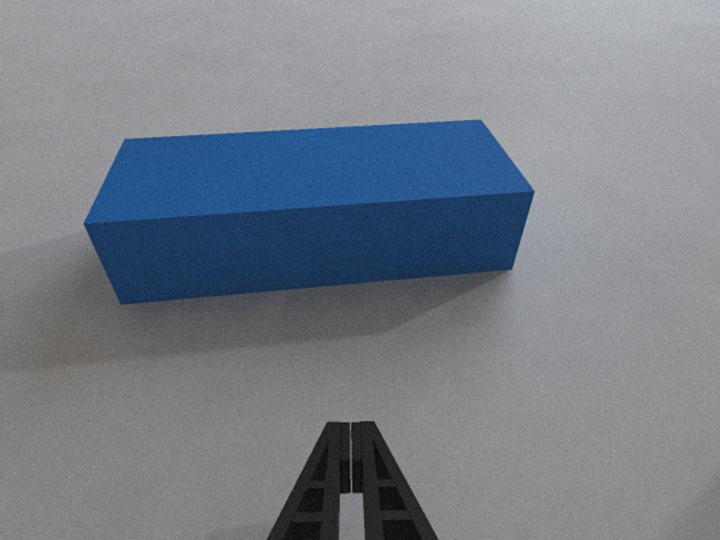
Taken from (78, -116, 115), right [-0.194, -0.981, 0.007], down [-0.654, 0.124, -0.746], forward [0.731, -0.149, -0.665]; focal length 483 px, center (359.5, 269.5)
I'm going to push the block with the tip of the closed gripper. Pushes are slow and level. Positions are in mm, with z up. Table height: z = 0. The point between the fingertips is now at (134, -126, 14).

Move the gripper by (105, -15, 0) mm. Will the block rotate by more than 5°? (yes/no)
yes
